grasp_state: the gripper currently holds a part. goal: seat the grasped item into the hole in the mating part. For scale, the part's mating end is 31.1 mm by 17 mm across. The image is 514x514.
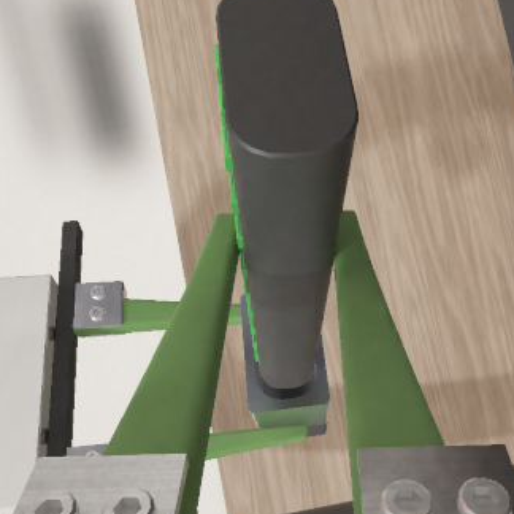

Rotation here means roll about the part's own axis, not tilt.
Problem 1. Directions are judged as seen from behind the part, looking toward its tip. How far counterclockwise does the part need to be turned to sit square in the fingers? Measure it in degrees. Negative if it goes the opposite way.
-6.4

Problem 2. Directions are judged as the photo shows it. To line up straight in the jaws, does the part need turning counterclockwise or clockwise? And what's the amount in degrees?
6.4° clockwise

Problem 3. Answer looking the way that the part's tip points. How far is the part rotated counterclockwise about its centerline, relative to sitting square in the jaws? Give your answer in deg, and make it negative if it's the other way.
6.4
